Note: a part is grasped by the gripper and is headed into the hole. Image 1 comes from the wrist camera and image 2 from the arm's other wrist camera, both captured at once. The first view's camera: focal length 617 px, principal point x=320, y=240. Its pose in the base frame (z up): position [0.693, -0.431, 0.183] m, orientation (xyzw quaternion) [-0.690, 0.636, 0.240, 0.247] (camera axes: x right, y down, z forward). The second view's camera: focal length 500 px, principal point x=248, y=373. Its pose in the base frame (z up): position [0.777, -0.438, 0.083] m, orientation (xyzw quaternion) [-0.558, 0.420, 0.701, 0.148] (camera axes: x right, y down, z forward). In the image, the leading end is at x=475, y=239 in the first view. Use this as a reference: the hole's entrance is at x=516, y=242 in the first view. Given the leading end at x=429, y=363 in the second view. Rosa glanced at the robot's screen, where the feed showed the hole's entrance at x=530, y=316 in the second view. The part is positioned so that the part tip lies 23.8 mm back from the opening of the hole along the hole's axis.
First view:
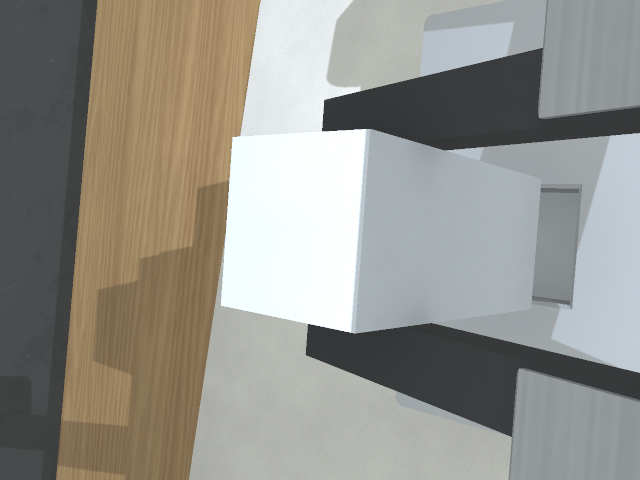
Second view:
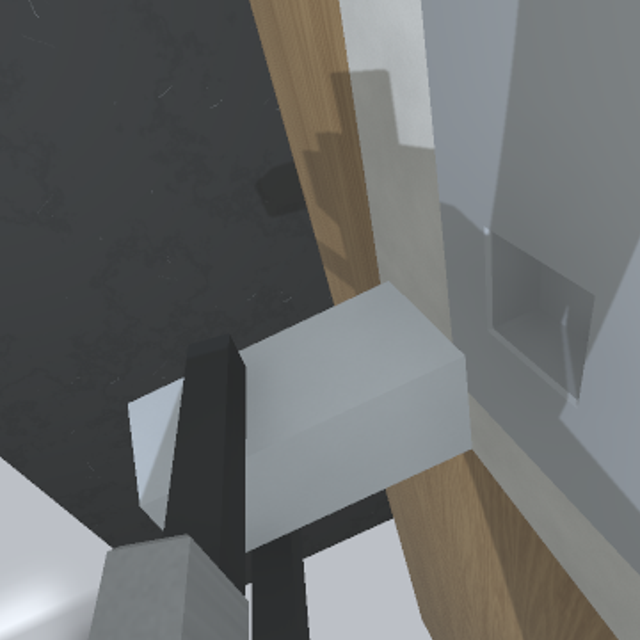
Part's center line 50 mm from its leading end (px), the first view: x=344, y=230
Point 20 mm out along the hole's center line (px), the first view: x=482, y=239
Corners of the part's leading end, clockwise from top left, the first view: x=427, y=178, x=541, y=178, x=531, y=309, x=418, y=293
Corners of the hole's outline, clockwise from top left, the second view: x=486, y=232, x=589, y=297, x=574, y=403, x=489, y=329
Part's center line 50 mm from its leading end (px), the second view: x=222, y=460
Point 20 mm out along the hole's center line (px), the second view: x=445, y=355
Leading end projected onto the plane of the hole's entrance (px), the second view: x=530, y=317
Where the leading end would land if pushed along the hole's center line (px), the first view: x=516, y=243

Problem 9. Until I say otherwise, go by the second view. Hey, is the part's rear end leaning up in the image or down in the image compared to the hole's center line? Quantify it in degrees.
0°

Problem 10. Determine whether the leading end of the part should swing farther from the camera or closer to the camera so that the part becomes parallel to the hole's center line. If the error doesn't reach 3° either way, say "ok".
ok

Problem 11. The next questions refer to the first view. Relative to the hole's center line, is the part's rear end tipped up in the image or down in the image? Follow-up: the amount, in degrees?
0°

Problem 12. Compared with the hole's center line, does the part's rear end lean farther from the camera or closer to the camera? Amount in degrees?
0°
